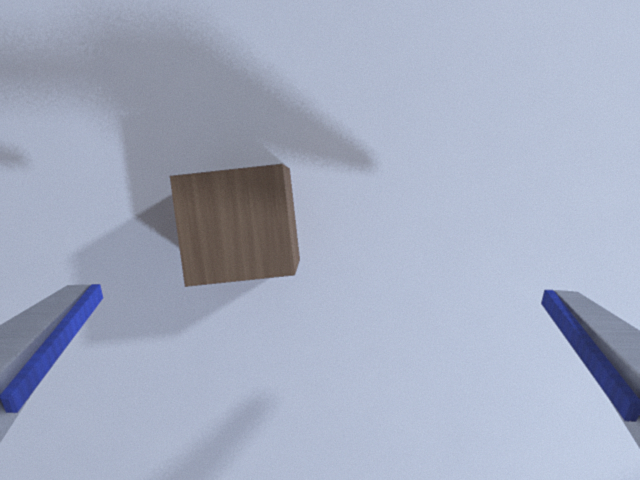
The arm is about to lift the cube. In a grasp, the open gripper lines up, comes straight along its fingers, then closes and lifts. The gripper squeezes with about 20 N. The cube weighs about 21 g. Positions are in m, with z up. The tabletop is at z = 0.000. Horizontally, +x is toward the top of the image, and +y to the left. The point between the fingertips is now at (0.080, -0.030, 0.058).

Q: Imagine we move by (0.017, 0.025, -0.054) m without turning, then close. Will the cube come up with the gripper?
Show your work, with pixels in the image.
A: Open fingertips: (96, 210) and (402, 214)
Their height above the table: 0.004 m
Way in: clear.
The fingers overlap it by 0.032 m from their tips.
Width at the pads: 0.034 m
Once gripped, the pads press on it about 5° from head-on.
Weight: about 21 g
Center of mass: (242, 222)
The pads can hold that.
Answer: Yes

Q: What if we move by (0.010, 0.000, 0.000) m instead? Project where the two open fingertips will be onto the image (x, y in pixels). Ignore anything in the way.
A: (101, 248) and (542, 253)

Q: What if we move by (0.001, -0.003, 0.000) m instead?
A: (115, 287) and (554, 292)

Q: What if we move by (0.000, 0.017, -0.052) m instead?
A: (120, 260) and (426, 263)
